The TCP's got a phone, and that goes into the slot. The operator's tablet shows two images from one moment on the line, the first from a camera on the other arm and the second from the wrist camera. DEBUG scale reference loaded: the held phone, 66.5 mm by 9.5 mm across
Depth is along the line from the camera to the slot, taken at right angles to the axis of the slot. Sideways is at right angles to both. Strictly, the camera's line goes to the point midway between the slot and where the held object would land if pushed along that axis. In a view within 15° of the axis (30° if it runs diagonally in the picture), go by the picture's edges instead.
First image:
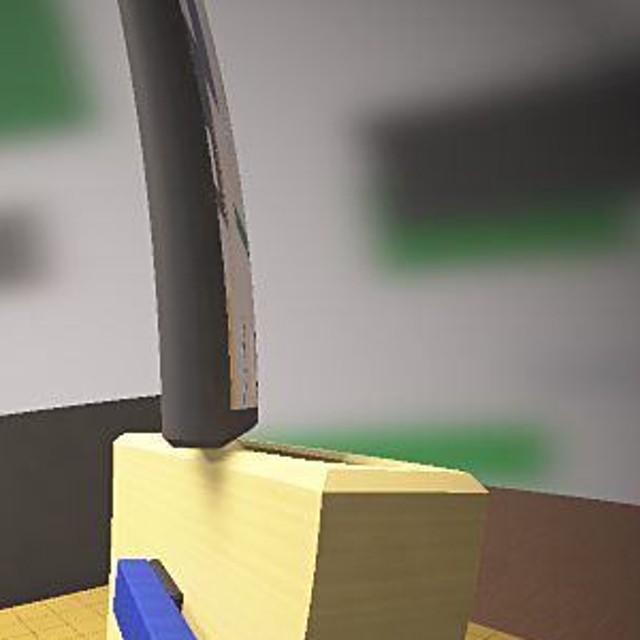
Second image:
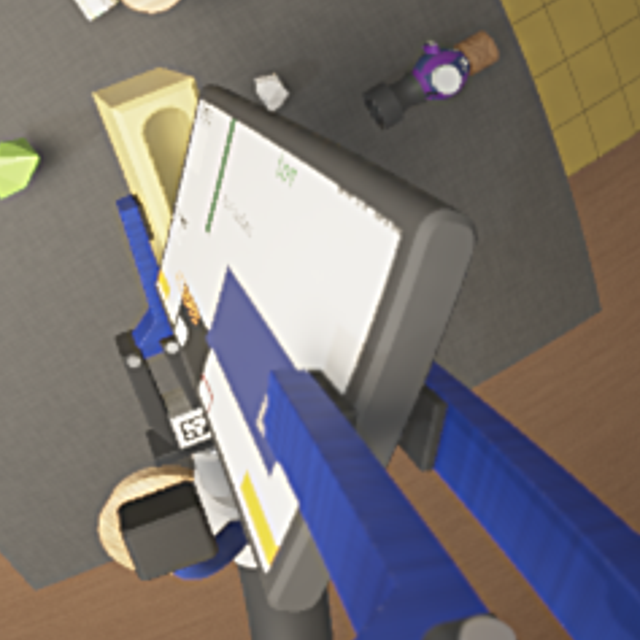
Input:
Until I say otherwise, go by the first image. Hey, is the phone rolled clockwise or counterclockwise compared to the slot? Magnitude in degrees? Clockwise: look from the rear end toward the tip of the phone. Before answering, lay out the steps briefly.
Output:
Across its tip, its midline runs from (204, 434) to (242, 435)
Matched to the slot, that would run from (205, 435) to (240, 434)
So it's rolled about 32° clockwise
Final answer: Clockwise, 32°
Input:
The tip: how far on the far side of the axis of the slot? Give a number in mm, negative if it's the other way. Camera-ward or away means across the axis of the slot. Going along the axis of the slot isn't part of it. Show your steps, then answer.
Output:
The first image: tip at (223, 434), slot at (246, 444)
The second image: tip at (191, 193), slot at (201, 220)
Let g be the gap along the axis, d the offset away from the first image's camera, and s the offset to the right in the first image
s ≈ -4.3 mm
In the first image it looks 1.6 mm out along the axis: 1.0 g + 0.04 d = 1.6
In the second image it looks 3.4 mm across the axis (right is positive): 0.75 d + 0.67 s = 3.4
Solving: g = 1.3 mm, d = 8.4 mm
Final answer: +8.4
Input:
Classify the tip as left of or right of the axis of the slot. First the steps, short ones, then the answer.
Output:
Tip at (223, 434), slot at (246, 444)
Gap along the axis ≈ 1.2 mm
Pushed straight in, it lands at (223, 441)
Its miss has a component of 24.0 px left
Scale that way ≈ 5.53 px/mm
Offset = 24.0 / 5.53 = 4.3 mm
Final answer: Left
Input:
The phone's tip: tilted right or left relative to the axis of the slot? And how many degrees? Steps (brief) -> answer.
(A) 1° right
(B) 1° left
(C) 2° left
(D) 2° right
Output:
Tip at (223, 434)
50 mm back along its center line: (204, 173)
If it were straight, that would be at (212, 176)
The difference has a component of 7.3 px left
At about 5.16 px/mm, that's 7.3 / 5.16 = 1.4 mm
Its rear end leans asin(1.4 / 50) = 2° that way, so its tip points right
Final answer: D
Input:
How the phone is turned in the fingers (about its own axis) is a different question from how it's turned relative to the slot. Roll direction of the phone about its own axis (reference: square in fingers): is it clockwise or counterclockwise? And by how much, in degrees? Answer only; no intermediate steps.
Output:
Clockwise, 11°
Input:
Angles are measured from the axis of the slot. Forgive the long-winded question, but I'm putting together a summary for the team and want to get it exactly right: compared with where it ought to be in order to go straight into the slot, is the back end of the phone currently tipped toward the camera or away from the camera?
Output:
Toward
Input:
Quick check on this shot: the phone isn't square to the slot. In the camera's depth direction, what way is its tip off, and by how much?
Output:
Away from the camera, 2°
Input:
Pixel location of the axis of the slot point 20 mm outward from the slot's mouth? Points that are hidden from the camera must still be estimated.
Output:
(246, 326)
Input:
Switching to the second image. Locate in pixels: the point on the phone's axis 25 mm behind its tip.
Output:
(210, 217)
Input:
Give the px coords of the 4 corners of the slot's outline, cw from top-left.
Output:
(137, 119), (185, 101), (254, 312), (212, 329)
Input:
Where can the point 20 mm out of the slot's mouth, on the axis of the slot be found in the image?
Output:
(218, 239)
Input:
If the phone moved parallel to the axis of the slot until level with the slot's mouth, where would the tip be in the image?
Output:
(190, 192)
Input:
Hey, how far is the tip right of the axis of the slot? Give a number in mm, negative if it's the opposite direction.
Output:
-3.9
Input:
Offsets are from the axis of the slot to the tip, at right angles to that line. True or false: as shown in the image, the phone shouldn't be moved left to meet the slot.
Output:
True
